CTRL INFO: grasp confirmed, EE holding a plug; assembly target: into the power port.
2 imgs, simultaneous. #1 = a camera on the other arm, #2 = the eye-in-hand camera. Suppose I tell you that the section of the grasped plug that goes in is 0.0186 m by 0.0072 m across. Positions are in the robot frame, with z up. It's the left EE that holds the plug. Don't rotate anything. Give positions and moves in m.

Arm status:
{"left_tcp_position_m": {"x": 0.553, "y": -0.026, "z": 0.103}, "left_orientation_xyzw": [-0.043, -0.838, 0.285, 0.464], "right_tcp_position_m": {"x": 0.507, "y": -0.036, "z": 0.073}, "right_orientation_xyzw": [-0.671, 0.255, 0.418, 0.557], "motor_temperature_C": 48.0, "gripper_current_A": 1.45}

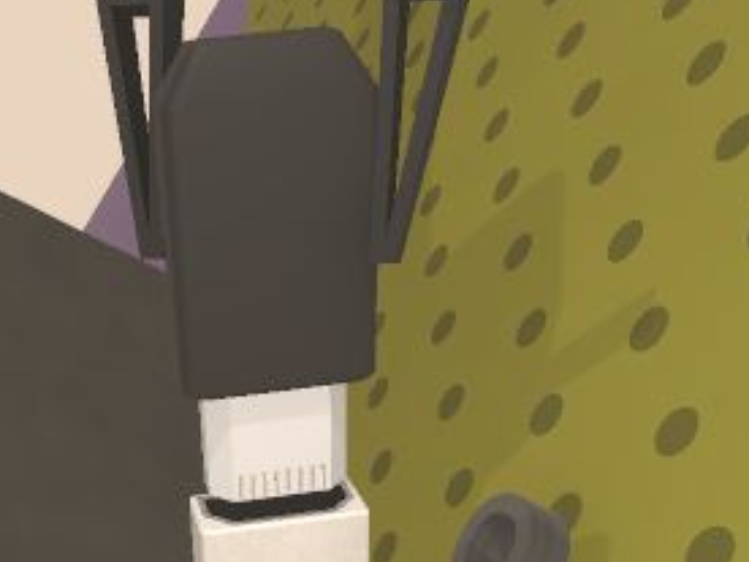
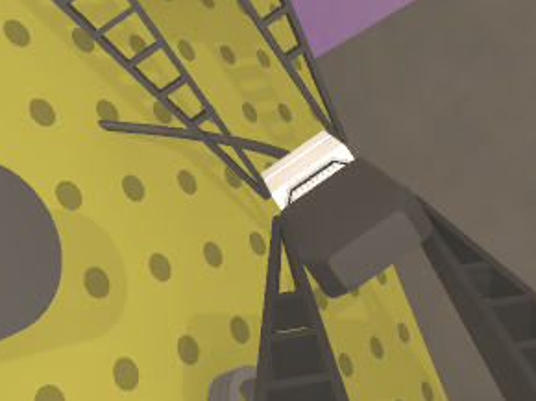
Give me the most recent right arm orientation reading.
[-0.671, 0.255, 0.418, 0.557]
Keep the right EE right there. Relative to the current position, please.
{"x": 0.000, "y": 0.000, "z": 0.000}
